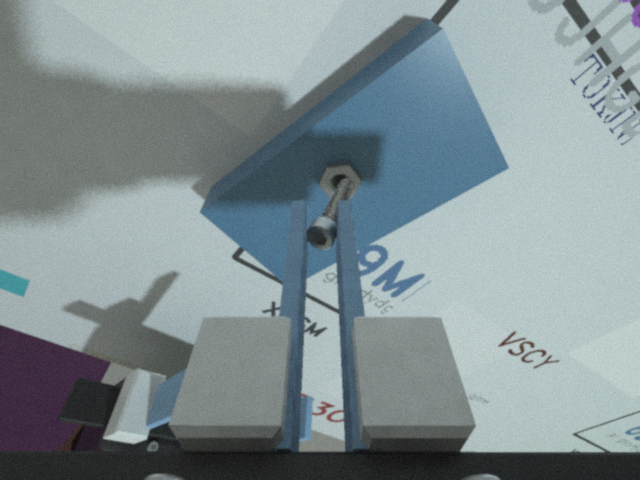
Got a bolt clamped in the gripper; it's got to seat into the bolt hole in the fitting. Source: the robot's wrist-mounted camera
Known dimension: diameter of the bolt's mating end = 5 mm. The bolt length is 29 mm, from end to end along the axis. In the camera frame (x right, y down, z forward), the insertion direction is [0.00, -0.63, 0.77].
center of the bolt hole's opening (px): (340, 183)
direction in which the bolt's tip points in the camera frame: [0.31, -0.60, 0.74]
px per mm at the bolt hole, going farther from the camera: 2.4
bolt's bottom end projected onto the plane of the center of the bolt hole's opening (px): (345, 166)

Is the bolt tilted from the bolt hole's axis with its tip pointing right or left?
right

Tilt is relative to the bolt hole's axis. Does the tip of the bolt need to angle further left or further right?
Further left

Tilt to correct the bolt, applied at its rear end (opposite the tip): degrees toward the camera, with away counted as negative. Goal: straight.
-3°

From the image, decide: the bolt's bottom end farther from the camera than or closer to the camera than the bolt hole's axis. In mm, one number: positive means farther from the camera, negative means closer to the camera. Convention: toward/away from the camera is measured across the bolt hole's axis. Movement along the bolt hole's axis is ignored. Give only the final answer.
-6.4
